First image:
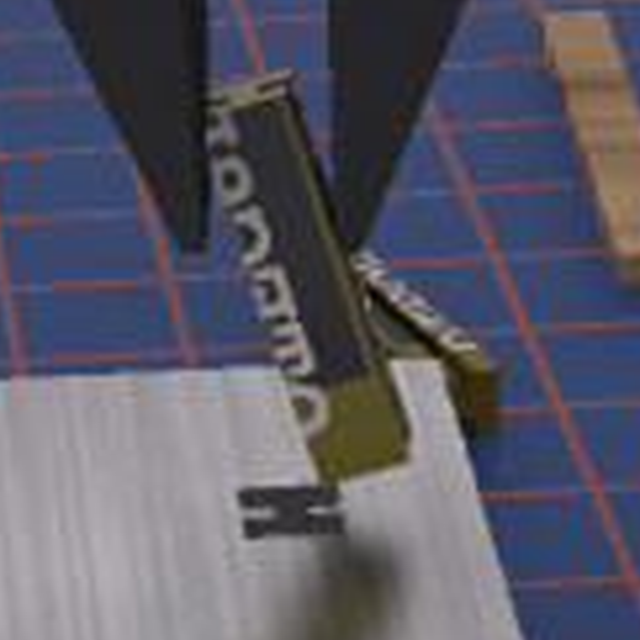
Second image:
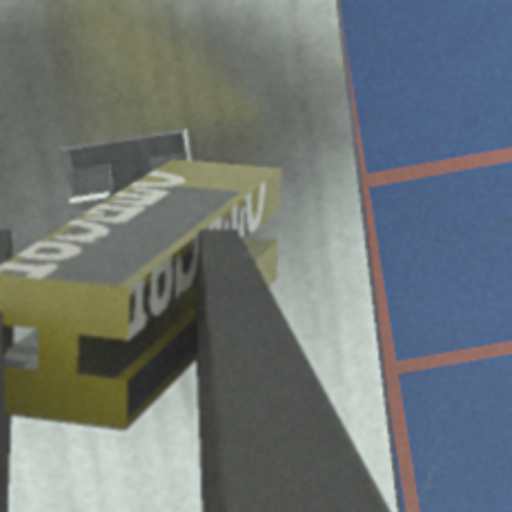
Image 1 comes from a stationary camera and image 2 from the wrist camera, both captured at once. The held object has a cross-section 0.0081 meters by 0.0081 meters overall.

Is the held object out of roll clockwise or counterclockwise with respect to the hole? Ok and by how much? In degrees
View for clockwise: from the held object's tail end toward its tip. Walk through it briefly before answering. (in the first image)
Across its tip, its midline runs from (323, 471) to (411, 447)
Matched to the hole, that would run from (323, 474) to (410, 445)
So it's rolled about 9° clockwise
=> clockwise, 9°
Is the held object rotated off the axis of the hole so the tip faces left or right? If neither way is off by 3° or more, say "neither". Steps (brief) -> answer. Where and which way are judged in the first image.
Tip at (367, 459)
30 mm back along its center line: (262, 151)
If it were straight, that would be at (371, 151)
The difference has a component of 109.3 px left
At about 11.62 px/mm, that's 109.3 / 11.62 = 9.4 mm
Its tail end leans asin(9.4 / 30) = 18° that way, so its tip points right
=> right
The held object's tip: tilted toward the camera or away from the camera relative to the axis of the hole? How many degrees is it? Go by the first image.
toward, 8°
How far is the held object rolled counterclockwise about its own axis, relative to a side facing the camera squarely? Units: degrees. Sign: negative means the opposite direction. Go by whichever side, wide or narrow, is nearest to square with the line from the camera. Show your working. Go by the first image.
Across its tip, its midline runs from (323, 471) to (411, 447)
Square to the camera, that would run from (323, 474) to (410, 444)
So it's rolled about 9° clockwise
=> -9
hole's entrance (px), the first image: (292, 510)
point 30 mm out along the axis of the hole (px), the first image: (293, 207)
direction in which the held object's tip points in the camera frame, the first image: [0.34, 0.89, 0.30]
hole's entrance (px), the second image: (132, 198)
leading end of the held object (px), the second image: (224, 219)
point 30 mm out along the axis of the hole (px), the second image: (139, 366)
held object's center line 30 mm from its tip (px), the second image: (89, 326)
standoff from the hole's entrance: 5.2 mm
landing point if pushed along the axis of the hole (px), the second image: (220, 194)
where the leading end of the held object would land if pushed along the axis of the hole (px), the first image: (366, 511)
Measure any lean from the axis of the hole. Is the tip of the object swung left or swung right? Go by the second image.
It's swung right.
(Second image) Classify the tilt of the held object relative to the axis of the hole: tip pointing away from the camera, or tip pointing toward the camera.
away
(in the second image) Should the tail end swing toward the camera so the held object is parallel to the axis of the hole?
no
